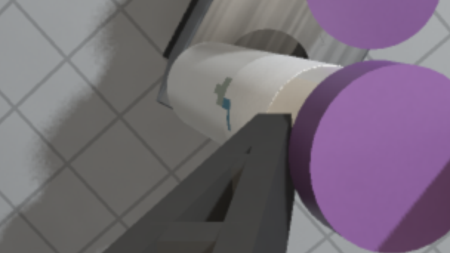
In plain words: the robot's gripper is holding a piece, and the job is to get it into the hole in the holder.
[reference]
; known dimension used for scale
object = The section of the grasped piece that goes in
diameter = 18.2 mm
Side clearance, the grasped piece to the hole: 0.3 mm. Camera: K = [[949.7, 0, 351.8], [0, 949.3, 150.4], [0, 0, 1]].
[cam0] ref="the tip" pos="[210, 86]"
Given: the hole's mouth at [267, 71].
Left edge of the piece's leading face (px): [170, 88]
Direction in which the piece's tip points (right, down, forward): [-0.37, -0.15, 0.92]
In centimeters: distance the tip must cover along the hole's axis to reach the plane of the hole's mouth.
Unclear when looking along the axis: probably 0.50 to 2.60 cm. A side view would help.
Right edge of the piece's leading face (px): [249, 84]
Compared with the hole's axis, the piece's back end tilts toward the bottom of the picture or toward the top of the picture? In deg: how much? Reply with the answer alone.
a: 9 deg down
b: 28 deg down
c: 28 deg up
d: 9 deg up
d
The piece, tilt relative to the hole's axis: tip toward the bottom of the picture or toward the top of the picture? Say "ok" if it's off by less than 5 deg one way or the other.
Down
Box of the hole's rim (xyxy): [223, 29, 310, 113]
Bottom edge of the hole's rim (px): [268, 113]
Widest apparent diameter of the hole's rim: 87 px
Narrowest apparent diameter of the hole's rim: 84 px
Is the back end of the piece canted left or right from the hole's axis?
Right
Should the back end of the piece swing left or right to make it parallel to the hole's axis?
Left
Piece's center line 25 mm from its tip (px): [242, 98]
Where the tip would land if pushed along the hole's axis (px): [212, 74]
